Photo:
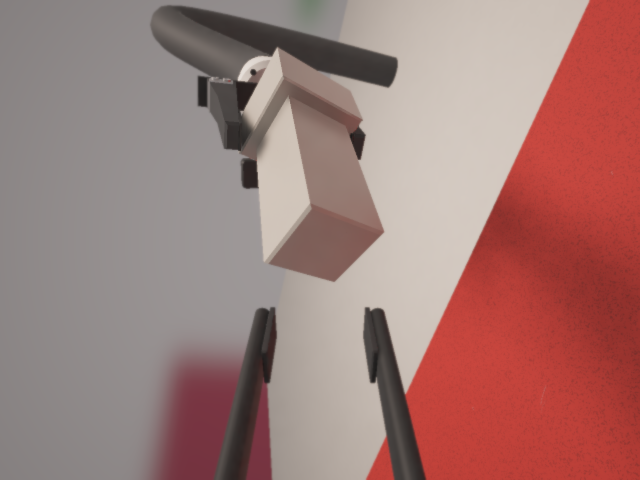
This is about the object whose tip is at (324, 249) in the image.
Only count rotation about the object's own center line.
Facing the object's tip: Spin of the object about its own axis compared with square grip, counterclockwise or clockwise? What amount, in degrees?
Clockwise, 22°
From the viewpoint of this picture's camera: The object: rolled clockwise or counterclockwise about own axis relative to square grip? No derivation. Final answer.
Clockwise
